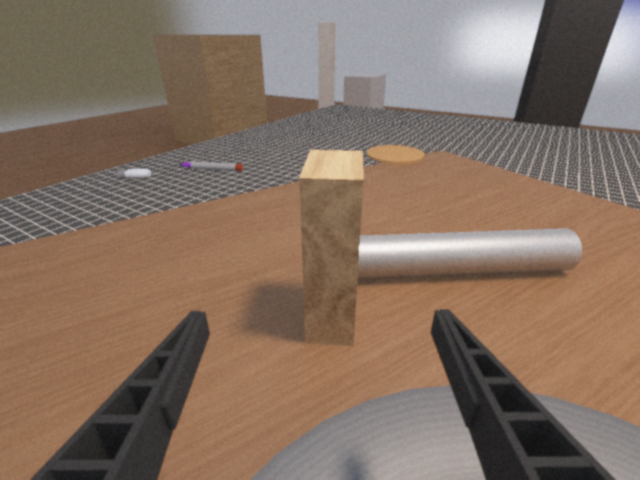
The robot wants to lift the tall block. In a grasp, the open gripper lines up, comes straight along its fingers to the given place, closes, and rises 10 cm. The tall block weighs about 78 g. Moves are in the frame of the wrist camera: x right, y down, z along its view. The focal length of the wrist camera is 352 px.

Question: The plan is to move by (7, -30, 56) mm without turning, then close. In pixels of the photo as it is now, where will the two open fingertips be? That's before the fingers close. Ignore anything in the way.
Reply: (260, 228) and (407, 227)

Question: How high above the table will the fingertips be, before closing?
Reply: 81 mm

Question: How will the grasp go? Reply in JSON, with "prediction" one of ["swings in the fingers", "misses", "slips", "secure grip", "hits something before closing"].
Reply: {"prediction": "misses"}
